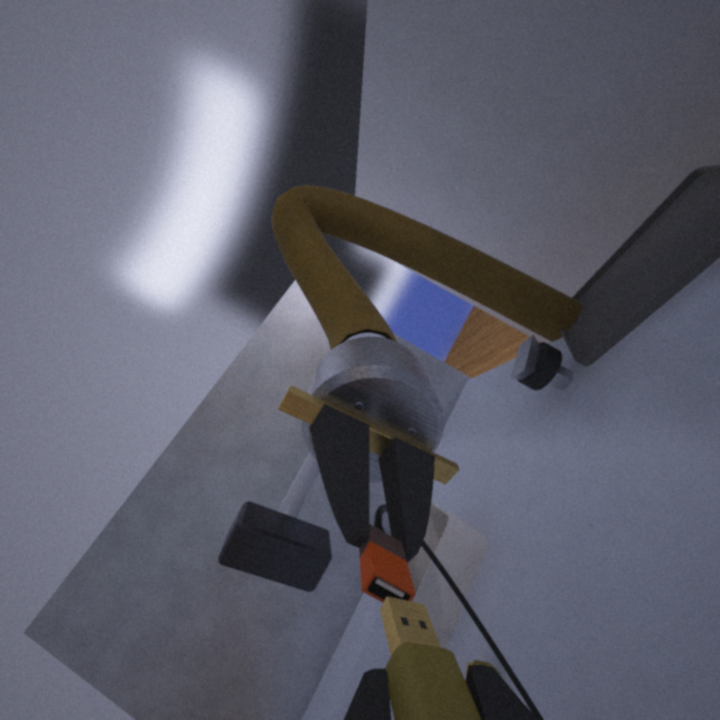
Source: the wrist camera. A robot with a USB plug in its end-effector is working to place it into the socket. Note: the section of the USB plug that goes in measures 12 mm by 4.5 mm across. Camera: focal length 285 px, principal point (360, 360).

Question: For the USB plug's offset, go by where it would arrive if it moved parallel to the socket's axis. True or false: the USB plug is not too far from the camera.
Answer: True

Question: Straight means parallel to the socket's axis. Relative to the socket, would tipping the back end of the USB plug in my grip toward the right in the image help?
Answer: No

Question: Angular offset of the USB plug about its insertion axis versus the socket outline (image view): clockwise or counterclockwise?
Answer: counterclockwise

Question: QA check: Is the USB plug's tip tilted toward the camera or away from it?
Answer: The tip is tilted 11° toward the camera.

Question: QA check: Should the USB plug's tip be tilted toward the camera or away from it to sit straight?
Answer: The tip should be tilted 11° away from the camera.

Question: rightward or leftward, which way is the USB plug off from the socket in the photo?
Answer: rightward

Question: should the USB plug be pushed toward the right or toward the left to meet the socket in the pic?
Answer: toward the left
